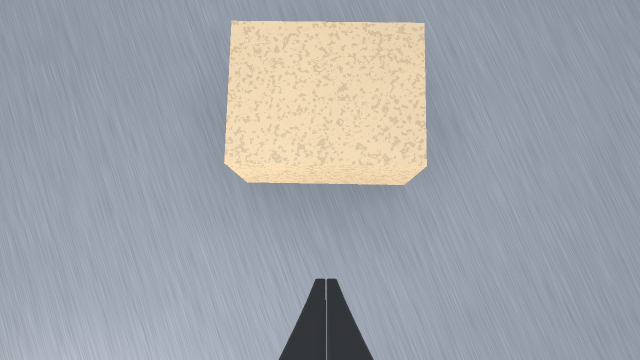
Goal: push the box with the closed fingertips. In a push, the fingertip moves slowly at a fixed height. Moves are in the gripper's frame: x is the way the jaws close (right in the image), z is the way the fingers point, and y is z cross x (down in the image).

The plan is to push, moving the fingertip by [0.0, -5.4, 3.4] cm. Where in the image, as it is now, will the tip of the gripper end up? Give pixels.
[324, 104]

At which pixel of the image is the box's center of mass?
[326, 111]

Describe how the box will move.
It slides along with almost no turn.
